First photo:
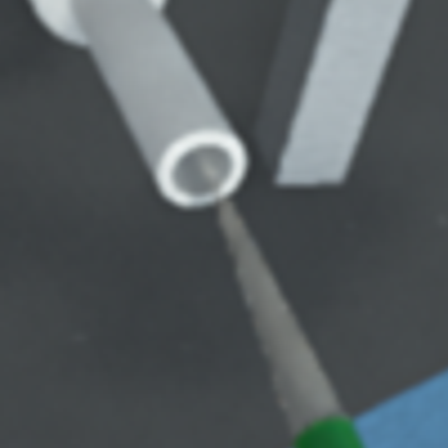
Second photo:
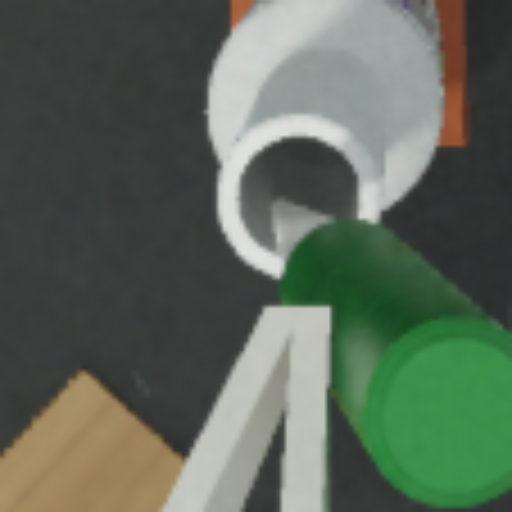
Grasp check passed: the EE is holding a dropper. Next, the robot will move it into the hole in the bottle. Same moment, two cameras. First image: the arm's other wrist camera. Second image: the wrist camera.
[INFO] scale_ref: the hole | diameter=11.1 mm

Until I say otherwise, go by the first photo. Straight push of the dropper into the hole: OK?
No. Tilt the dropper's rear end 4.4° right and 7.9° closer to the camera, pivoting on its tip. Move the dropper 1.6 mm farther from the camera. Then slide it straight in.
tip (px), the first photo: (206, 165)
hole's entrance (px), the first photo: (202, 170)
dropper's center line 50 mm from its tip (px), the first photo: (314, 414)
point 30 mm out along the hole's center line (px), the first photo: (268, 289)
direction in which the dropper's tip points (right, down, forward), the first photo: [-0.40, -0.81, 0.42]
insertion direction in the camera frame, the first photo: [-0.45, -0.71, 0.54]
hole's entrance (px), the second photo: (298, 197)
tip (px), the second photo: (279, 209)
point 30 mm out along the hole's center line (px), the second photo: (280, 262)
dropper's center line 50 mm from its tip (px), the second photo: (342, 281)
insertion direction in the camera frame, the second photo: [-0.02, -0.01, 1.00]
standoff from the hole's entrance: 1.2 mm
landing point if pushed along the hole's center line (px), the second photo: (280, 206)
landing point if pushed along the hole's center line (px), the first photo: (203, 161)

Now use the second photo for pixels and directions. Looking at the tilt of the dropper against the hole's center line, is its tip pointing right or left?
left

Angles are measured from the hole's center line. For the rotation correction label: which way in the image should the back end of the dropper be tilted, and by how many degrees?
Left, 8.2°
